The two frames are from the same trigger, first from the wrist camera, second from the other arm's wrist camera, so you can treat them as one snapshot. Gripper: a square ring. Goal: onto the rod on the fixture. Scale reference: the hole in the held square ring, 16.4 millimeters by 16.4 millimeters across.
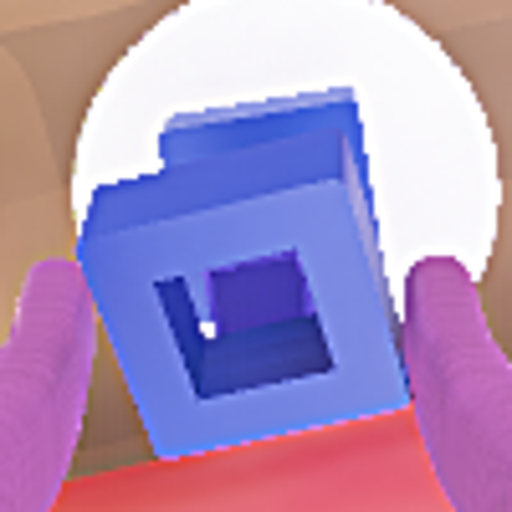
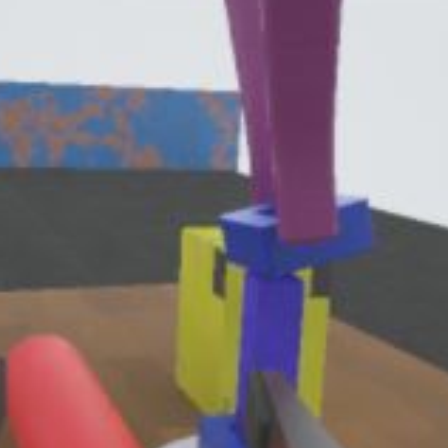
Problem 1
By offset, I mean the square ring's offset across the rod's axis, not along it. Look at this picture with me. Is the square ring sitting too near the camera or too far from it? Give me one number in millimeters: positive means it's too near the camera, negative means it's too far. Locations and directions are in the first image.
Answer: +6.2 mm

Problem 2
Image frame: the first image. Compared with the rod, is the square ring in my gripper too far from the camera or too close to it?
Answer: It's too close to the camera.

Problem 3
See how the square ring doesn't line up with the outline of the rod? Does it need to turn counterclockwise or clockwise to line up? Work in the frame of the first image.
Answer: clockwise

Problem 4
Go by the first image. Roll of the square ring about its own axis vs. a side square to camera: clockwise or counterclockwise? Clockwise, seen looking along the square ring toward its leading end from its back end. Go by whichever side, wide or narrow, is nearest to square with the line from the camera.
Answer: Counterclockwise

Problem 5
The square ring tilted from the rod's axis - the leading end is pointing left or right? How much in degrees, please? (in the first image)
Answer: 2° left

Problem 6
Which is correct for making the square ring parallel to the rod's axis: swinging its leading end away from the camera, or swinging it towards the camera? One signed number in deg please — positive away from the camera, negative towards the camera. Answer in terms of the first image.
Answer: 14

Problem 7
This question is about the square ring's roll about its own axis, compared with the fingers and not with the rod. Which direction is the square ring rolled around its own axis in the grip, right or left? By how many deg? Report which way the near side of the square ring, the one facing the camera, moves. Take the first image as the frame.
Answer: 16° left
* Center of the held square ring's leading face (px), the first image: [251, 267]
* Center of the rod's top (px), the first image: [260, 306]
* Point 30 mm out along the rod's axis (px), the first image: [248, 391]
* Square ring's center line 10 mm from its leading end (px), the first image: [247, 311]
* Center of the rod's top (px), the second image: [274, 273]
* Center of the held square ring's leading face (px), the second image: [298, 255]
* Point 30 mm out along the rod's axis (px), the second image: [282, 161]
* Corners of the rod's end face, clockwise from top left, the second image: [249, 269], [286, 268], [300, 277], [262, 277]
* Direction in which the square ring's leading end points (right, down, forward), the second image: [0.20, 0.96, 0.21]
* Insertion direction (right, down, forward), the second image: [-0.04, 0.98, 0.20]
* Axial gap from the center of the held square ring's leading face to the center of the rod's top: 4.9 mm
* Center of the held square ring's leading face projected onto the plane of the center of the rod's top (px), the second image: [297, 273]
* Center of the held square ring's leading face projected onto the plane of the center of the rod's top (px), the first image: [253, 256]

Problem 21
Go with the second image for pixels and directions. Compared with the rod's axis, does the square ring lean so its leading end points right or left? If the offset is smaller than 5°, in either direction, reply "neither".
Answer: Right

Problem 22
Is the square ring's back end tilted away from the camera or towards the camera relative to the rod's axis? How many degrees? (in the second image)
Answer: 3° towards

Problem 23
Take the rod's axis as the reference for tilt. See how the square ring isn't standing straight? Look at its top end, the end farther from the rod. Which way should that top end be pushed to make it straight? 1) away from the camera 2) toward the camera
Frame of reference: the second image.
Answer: 1
